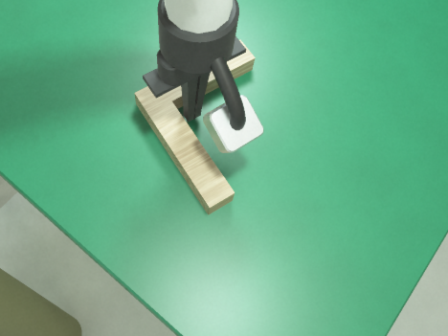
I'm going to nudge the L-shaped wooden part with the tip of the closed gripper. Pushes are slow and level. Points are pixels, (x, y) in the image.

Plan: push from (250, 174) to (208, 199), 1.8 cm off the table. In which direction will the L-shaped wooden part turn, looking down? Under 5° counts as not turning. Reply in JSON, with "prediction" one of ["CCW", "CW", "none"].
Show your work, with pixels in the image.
In the image, it goes mostly left.
The center of mass is at (192, 114).
The push's line passes below the center of mass.
Pushing left, below the center of mass, turns it clockwise.
Answer: {"prediction": "CW"}
